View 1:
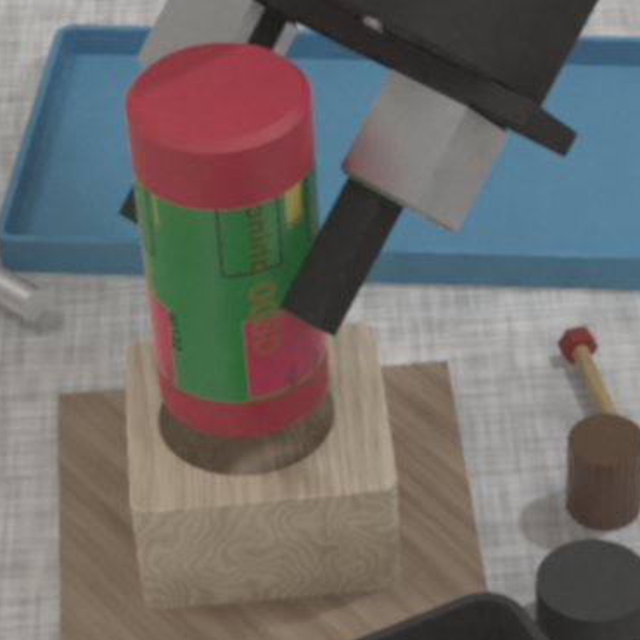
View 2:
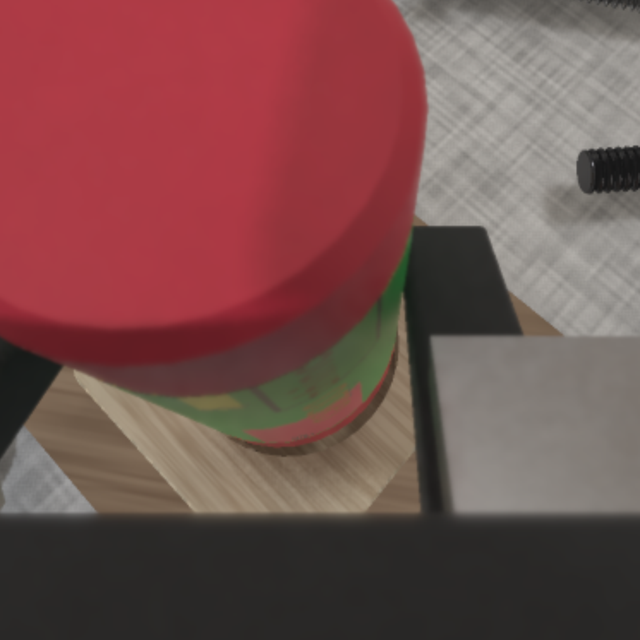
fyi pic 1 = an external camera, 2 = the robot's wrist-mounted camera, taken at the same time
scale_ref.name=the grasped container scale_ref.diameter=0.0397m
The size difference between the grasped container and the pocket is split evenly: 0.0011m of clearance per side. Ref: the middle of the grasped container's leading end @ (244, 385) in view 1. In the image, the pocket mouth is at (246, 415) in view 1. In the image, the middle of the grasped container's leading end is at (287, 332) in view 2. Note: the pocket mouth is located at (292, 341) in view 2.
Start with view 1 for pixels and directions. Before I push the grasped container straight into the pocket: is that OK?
Yes. It's lined up and straight, so push it straight in.
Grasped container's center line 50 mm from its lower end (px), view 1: (228, 214)
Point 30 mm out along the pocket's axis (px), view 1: (237, 317)
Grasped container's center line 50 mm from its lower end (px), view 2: (239, 239)
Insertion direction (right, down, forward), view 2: [0.00, 0.43, 0.90]
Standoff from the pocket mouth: 9.2 mm
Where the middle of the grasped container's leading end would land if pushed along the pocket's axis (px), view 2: (292, 343)
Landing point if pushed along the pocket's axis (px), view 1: (247, 414)

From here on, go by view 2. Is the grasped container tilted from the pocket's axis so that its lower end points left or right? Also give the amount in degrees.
0 deg
